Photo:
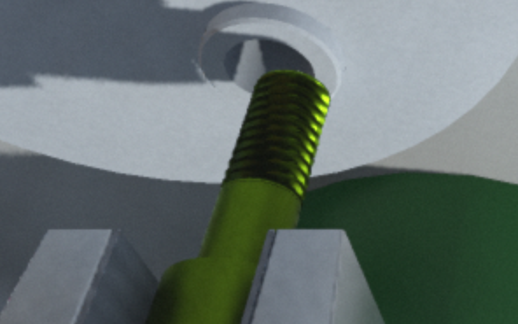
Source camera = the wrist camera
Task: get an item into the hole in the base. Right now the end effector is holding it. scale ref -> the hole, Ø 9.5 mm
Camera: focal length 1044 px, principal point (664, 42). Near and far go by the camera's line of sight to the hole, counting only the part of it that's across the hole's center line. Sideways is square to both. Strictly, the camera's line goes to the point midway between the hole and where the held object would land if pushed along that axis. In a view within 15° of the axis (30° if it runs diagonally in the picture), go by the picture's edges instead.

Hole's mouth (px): (269, 70)
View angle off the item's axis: 53.6°
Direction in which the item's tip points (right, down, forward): [0.00, -0.75, 0.67]
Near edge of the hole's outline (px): (278, 42)

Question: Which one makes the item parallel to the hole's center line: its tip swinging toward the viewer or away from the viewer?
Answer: Away

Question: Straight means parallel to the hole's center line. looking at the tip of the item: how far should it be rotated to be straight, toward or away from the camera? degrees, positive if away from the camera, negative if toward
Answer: +3.9°
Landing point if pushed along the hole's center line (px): (301, 65)
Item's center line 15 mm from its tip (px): (257, 212)
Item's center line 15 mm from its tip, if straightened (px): (258, 206)

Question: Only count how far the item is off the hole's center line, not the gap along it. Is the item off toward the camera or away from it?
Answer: toward

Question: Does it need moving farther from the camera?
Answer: Yes.
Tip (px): (293, 91)
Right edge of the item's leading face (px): (330, 101)
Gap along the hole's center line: 3.8 mm
